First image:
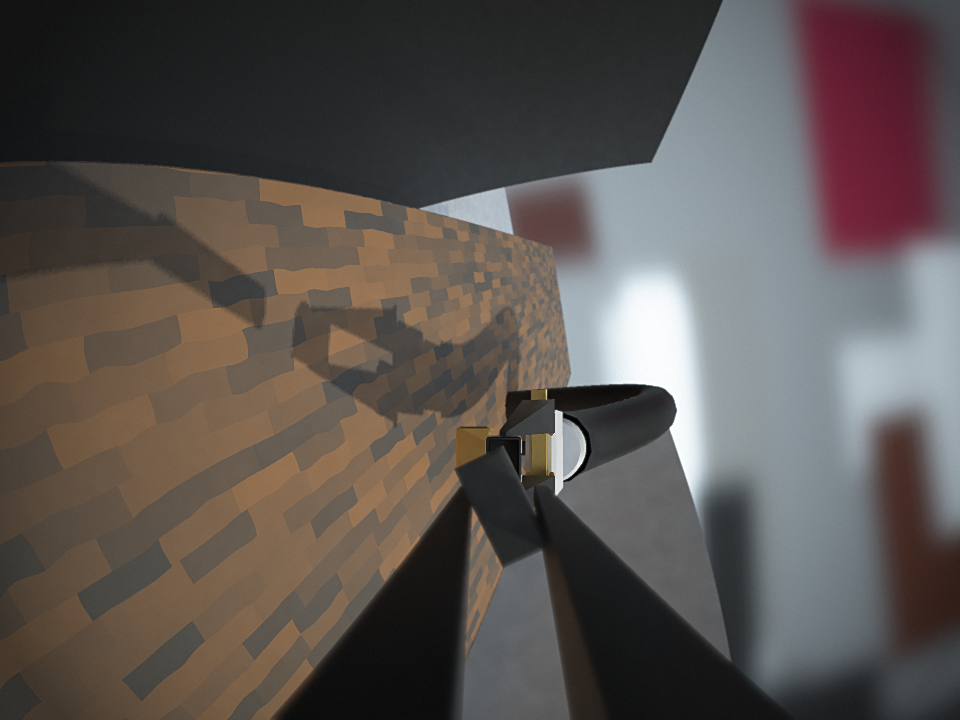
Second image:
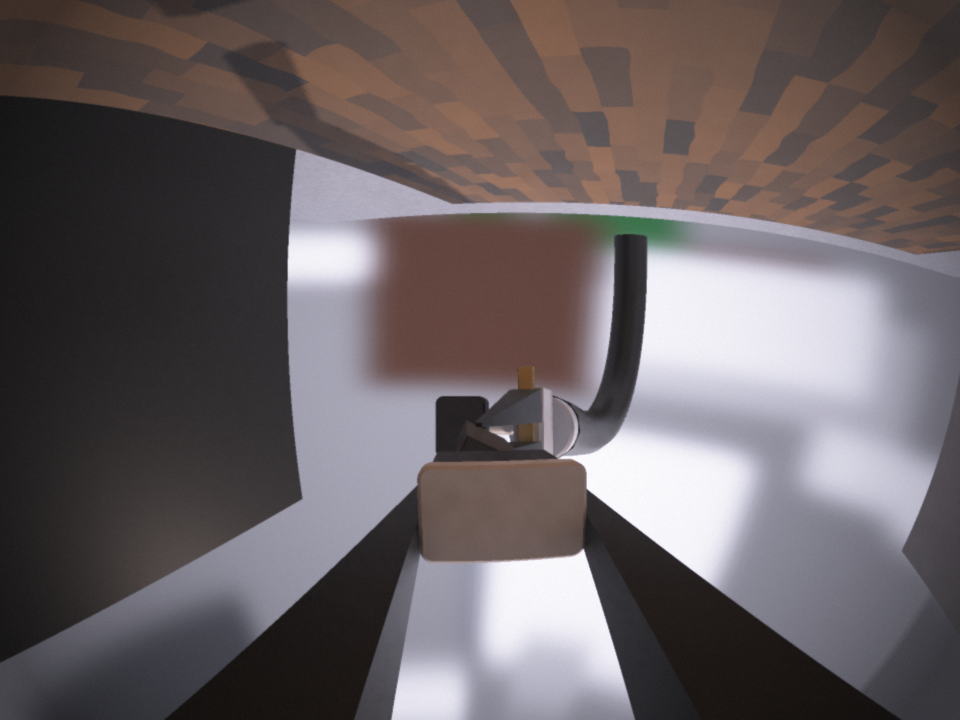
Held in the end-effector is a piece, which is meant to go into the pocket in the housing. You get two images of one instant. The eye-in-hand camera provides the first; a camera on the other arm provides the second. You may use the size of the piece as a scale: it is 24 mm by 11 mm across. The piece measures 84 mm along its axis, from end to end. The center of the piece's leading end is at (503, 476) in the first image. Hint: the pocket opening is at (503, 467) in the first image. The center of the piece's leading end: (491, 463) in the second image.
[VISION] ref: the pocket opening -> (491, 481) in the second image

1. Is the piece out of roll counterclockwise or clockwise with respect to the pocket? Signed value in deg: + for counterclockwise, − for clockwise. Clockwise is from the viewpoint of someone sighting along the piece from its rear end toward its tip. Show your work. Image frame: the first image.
Across its tip, its midline runs from (493, 481) to (514, 472)
Matched to the pocket, that would run from (492, 476) to (515, 476)
So it's rolled about 26° counterclockwise
Answer: 26
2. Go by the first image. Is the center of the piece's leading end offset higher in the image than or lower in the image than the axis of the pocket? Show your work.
Tip at (503, 476), pocket at (503, 467)
Gap along the axis ≈ 31.4 mm
Pushed straight in, it lands at (503, 472)
Its miss has a component of 4.2 px down in the image
Scale that way ≈ 2.0 px/mm
Offset = 4.2 / 2.0 = 2.1 mm
Answer: lower
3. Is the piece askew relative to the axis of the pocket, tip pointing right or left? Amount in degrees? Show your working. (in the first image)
Tip at (503, 476)
50 mm back along its center line: (503, 490)
If it were straight, that would be at (504, 489)
The difference has a component of 1.6 px left
At about 3.43 px/mm, that's 1.6 / 3.43 = 0.5 mm
Its rear end leans asin(0.5 / 50) = 1° that way, so its tip points right
Answer: 1° right
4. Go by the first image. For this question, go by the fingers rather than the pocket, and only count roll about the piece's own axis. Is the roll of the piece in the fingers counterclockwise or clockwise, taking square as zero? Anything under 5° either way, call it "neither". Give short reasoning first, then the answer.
Across its tip, its midline runs from (493, 481) to (514, 472)
Square in the fingers, that would run from (492, 476) to (515, 476)
So it's rolled about 26° counterclockwise
Answer: counterclockwise
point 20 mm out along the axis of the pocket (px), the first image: (503, 470)
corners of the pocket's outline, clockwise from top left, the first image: (488, 439), (519, 439), (518, 495), (487, 495)
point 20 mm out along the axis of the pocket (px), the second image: (487, 469)
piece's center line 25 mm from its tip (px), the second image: (487, 453)
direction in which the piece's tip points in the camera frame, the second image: [0.04, -0.08, -1.00]
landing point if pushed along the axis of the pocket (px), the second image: (499, 481)
